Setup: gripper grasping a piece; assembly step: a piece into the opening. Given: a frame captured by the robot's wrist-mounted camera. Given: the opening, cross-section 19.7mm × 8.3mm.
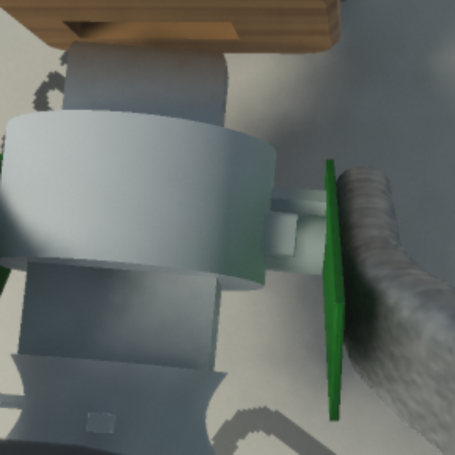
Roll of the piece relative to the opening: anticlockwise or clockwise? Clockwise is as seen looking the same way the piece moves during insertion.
clockwise
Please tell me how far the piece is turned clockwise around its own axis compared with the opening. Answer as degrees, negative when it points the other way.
4
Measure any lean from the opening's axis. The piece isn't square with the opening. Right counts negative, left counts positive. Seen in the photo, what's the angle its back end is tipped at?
4°
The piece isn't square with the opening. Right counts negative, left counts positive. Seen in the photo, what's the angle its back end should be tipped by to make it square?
-4°
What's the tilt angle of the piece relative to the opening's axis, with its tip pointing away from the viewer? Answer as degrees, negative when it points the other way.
5
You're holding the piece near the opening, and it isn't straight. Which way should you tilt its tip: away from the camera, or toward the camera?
toward
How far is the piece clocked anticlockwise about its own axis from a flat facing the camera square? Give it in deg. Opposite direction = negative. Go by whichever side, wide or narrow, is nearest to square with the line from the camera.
8
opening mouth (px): (153, 30)
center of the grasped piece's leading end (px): (151, 55)
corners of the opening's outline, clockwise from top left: (62, 21), (231, 22), (239, 39), (80, 38)
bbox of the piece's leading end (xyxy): [73, 40, 225, 69]
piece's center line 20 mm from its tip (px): (134, 221)
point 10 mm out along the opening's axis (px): (150, 114)
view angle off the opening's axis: 77°
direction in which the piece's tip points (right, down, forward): [0.08, -0.99, 0.12]
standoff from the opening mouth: 3.0 mm
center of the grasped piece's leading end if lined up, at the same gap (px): (152, 55)
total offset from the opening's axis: 0.1 mm
